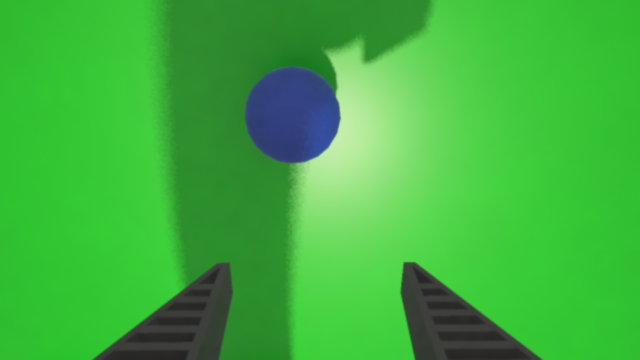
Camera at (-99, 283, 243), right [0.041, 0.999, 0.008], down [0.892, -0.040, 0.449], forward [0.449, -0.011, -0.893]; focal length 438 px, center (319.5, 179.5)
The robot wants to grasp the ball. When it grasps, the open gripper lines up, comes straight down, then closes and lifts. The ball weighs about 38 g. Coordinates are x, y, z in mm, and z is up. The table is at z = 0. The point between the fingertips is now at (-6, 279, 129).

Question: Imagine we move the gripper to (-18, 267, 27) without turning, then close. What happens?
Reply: It's held firmly, and lifts cleanly.

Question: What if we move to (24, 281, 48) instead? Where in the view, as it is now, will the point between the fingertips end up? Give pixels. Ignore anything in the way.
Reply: (322, 222)

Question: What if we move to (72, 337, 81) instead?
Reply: (437, 333)

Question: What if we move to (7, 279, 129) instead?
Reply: (318, 306)

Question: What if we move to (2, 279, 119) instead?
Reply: (317, 276)
